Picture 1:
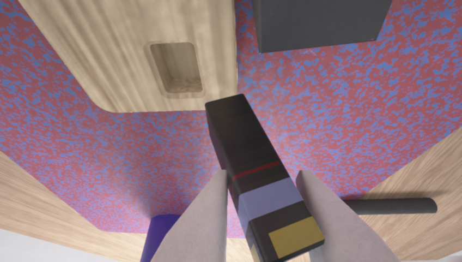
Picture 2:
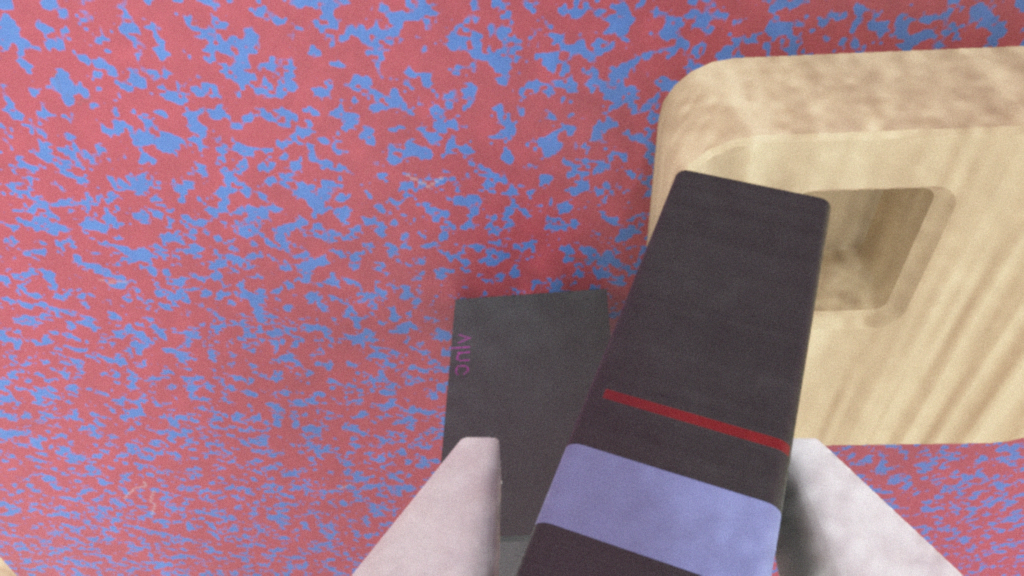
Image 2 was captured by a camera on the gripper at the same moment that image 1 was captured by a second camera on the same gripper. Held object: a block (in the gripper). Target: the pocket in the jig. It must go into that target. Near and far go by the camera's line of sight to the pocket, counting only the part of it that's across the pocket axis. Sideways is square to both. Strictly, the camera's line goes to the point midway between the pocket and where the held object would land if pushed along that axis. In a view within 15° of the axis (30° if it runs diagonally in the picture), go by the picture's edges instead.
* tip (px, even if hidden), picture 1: (225, 115)
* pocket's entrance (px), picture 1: (177, 73)
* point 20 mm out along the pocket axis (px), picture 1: (167, 104)
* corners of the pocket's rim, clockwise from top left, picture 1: (146, 46), (192, 44), (202, 94), (165, 96)
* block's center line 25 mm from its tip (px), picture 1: (246, 163)
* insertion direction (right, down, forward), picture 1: [0.02, -0.75, 0.66]
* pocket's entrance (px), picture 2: (847, 265)
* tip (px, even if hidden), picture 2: (734, 258)
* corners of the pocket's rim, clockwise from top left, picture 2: (800, 202), (943, 197), (888, 319), (766, 322)
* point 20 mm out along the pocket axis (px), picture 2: (891, 384)
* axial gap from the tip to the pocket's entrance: 12 mm
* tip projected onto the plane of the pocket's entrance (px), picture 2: (718, 190)
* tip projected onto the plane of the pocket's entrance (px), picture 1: (225, 97)
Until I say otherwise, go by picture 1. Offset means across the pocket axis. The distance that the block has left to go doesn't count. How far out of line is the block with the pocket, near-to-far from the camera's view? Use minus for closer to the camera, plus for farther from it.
+8 mm
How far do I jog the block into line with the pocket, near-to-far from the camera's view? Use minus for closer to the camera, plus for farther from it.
-8 mm
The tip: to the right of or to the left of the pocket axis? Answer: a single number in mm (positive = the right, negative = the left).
23
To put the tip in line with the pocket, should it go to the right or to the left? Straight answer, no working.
left
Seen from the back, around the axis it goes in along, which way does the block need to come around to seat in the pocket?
Counterclockwise
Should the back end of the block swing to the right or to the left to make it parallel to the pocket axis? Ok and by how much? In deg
20° left
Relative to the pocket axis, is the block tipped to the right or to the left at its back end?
right
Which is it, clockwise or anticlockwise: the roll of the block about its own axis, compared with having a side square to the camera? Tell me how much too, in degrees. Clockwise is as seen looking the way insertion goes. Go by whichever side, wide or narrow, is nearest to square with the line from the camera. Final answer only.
14° clockwise
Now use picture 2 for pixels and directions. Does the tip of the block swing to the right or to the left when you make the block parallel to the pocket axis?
left
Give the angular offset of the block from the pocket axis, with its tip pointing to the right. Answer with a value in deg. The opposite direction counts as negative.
17
